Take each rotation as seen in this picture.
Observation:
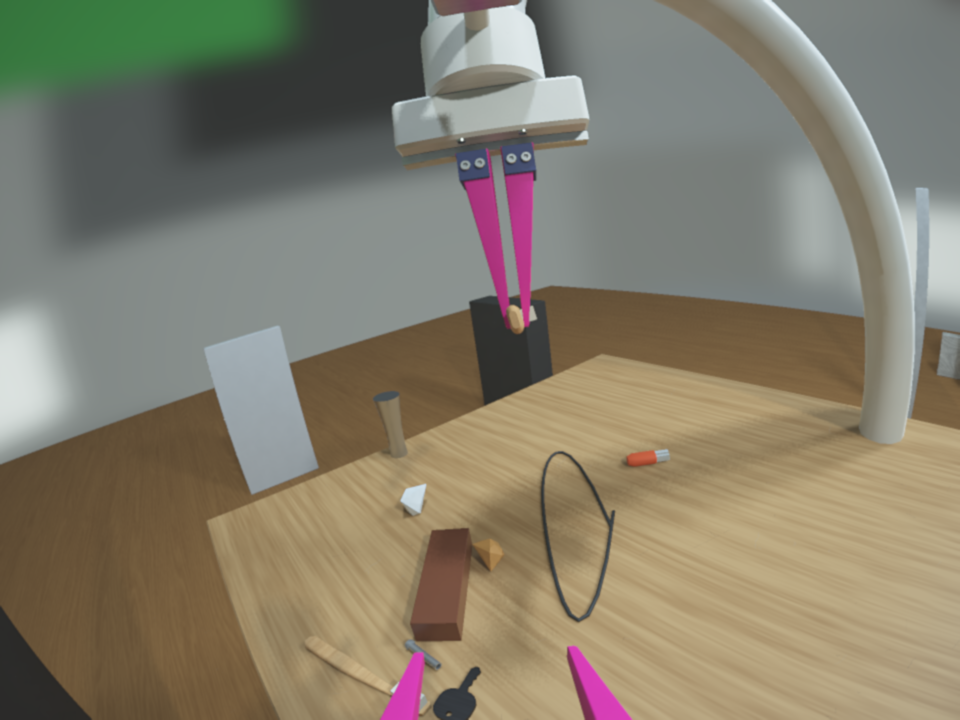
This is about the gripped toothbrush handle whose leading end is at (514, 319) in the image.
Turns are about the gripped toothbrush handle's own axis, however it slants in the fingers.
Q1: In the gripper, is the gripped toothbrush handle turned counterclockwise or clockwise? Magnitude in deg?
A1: counterclockwise, 11°
